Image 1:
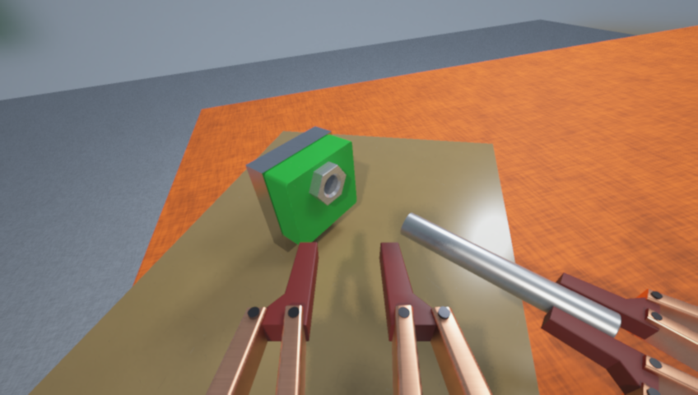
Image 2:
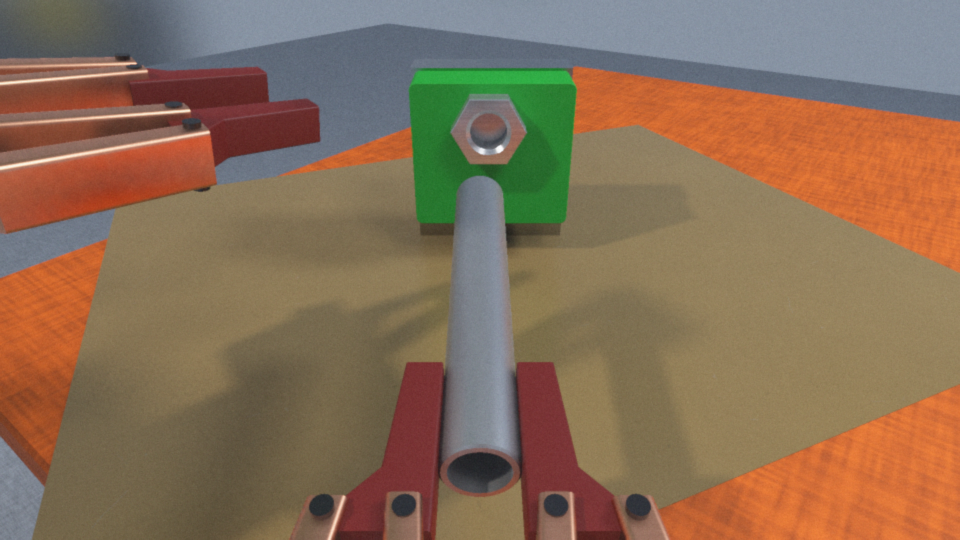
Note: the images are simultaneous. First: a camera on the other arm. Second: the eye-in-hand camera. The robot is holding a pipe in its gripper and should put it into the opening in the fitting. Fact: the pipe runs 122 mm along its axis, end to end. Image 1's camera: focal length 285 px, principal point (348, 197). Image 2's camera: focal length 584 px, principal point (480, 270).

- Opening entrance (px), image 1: (332, 185)
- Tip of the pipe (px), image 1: (406, 223)
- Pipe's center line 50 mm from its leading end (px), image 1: (474, 258)
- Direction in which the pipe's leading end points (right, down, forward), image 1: [-0.78, -0.41, 0.48]
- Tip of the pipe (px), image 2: (479, 197)
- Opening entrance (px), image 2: (488, 133)
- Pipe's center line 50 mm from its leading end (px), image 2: (479, 273)
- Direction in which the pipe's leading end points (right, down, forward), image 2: [0.00, -0.58, 0.82]
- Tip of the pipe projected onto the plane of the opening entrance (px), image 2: (479, 133)
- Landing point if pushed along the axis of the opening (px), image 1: (329, 188)
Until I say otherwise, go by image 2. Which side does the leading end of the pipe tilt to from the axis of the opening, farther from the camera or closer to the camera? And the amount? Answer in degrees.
Closer, 4 deg
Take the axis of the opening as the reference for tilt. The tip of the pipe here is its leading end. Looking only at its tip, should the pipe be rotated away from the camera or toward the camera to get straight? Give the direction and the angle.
Away from the camera, 4°
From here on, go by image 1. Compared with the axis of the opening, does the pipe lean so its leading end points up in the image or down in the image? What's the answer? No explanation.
Up
